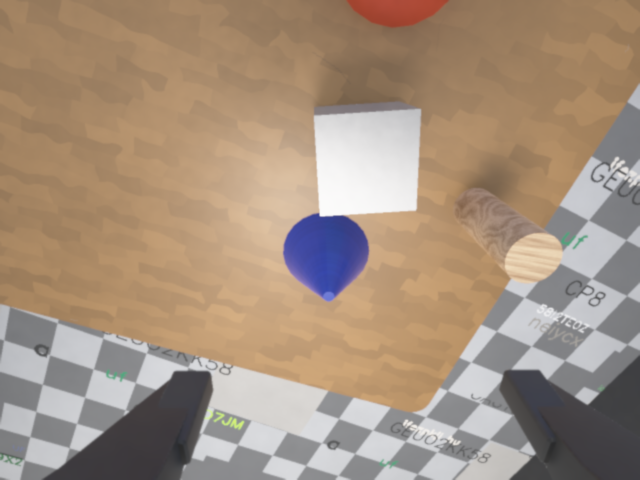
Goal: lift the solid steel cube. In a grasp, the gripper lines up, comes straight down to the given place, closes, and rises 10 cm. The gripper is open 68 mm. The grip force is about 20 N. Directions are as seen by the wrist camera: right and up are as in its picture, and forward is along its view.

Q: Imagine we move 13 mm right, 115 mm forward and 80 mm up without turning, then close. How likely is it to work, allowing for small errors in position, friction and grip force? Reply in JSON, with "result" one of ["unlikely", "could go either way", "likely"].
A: {"result": "likely"}
